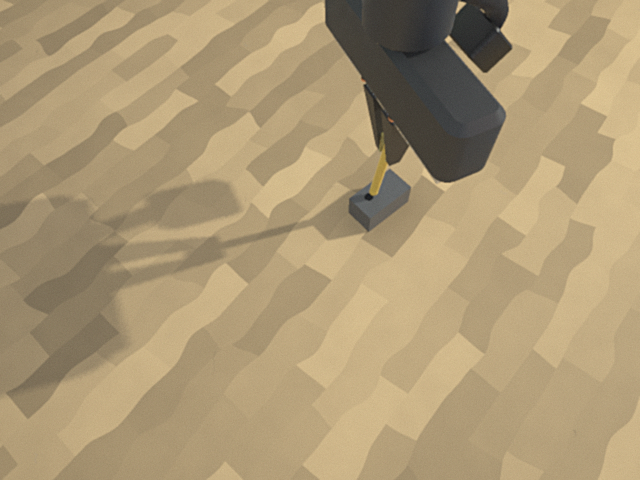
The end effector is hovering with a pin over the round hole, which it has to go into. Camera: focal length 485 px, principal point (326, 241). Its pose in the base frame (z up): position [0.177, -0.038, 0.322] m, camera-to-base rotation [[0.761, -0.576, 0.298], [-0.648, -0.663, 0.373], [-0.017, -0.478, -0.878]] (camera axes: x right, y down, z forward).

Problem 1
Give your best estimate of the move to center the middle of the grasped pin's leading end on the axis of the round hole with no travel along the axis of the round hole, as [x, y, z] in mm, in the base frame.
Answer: [-3.4, 1.4, 0.0]
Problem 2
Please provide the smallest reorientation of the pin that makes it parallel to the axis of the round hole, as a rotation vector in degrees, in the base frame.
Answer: [-8, 0, 0]
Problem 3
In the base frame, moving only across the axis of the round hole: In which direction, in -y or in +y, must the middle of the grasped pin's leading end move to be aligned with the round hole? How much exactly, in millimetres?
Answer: 1.4 mm +y
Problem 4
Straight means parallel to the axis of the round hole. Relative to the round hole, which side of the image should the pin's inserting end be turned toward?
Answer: Right
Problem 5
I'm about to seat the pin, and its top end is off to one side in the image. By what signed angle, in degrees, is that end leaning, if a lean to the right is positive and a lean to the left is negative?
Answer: 6°
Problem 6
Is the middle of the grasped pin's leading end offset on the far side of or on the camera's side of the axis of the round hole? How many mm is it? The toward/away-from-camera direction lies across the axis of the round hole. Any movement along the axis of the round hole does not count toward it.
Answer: 1.6 mm to the far side
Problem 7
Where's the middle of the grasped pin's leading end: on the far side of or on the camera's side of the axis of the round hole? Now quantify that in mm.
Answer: 1.6 mm to the far side
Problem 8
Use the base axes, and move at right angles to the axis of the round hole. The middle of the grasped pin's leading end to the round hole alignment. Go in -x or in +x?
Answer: -x
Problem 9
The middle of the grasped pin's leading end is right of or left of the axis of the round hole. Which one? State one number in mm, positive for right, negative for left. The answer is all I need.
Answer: +3.3
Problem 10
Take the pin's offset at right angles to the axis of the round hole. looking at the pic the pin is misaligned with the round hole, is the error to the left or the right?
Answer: to the right
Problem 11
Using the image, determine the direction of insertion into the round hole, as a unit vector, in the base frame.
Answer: [0.00, 0.00, -1.00]
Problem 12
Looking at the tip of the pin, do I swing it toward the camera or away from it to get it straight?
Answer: Toward
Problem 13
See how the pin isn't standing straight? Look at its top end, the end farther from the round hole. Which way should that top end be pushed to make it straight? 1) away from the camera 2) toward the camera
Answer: 1
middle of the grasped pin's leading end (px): (373, 191)
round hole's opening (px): (368, 196)
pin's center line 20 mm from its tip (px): (377, 178)
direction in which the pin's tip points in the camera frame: [-0.07, 0.39, 0.92]
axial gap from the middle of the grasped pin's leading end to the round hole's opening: 5.5 mm
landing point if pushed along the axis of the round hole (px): (373, 195)
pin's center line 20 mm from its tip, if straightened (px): (375, 176)
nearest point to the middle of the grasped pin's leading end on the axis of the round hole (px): (369, 192)
